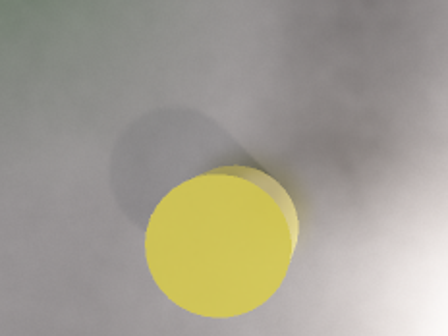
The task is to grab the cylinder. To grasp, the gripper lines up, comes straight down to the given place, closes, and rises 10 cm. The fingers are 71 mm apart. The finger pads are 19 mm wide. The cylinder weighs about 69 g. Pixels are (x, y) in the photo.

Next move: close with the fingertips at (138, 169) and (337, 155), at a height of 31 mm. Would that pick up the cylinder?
No.
